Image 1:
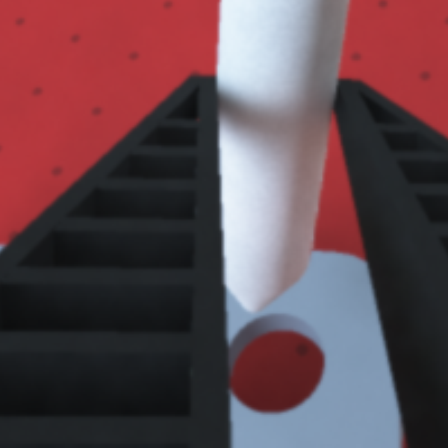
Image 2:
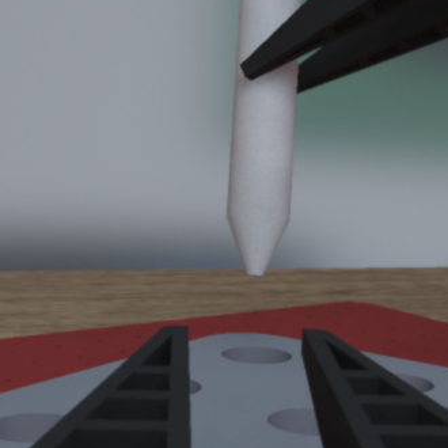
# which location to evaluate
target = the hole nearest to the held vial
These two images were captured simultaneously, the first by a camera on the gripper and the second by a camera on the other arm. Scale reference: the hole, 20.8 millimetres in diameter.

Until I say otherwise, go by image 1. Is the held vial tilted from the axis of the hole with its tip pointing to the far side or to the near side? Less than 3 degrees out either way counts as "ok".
ok
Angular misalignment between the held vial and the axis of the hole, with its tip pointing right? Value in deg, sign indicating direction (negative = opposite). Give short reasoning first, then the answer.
Tip at [254, 301]
50 mm back along its center line: [271, 129]
If it were straight, that would be at [205, 154]
The difference has a component of 71.4 px right
At about 6.2 px/mm, that's 71.4 / 6.2 = 11.5 mm
Its top leans asin(11.5 / 50) = 13° that way, so its tip points left
Answer: -13
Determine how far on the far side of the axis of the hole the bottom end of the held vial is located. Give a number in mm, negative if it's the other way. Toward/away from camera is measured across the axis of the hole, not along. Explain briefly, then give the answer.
Image 1: tip at [254, 301], hole at [274, 362]
Image 2: tip at [254, 275], hole at [256, 355]
Let g be the gap along the axis, d the offset away from image 1's camera, and s the offset to the right in image 1
s ≈ 0.0 mm
In image 1 it looks 11.5 mm out along the axis: 0.43 g + 0.9 d = 11.5
In image 2 it looks 22.8 mm out along the axis: 0.97 g + 0.04 d + 0.23 s = 22.8
Solving: g = 23.4 mm, d = 1.6 mm
Answer: 1.6
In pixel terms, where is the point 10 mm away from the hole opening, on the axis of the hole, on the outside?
[267, 340]
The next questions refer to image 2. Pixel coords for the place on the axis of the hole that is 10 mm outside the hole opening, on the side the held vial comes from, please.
[258, 321]
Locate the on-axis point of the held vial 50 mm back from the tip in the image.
[264, 108]
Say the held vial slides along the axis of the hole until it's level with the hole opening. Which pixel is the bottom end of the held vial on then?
[251, 354]
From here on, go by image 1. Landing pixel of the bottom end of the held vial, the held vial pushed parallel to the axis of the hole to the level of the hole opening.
[272, 354]
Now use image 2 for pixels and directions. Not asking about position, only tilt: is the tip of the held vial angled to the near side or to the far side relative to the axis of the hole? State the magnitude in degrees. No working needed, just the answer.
Near side, 13 degrees
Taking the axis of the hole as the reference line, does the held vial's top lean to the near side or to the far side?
Far side
